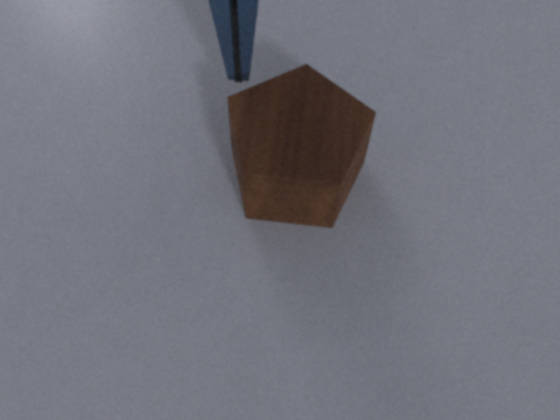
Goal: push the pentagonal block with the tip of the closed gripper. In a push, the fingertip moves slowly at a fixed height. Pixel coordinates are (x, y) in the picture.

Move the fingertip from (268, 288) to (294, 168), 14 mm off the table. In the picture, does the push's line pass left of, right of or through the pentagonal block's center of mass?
Through it

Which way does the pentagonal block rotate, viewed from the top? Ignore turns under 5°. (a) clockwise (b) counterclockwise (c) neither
c
